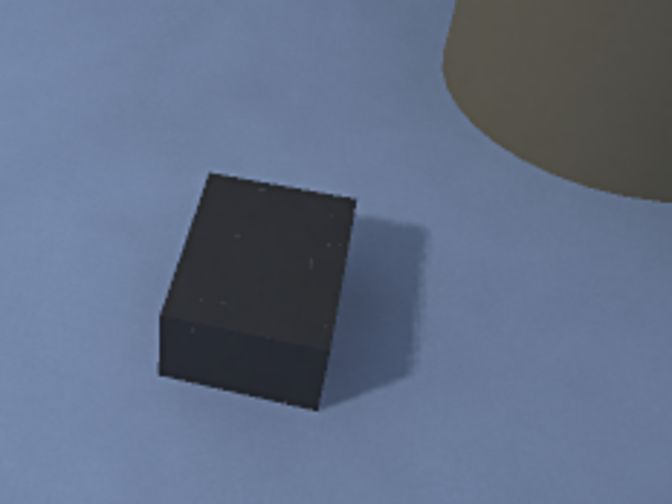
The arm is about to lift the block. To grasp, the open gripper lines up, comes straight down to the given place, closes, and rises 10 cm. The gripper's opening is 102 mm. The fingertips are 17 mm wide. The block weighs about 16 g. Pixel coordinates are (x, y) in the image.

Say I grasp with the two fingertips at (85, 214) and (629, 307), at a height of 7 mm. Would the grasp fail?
No.
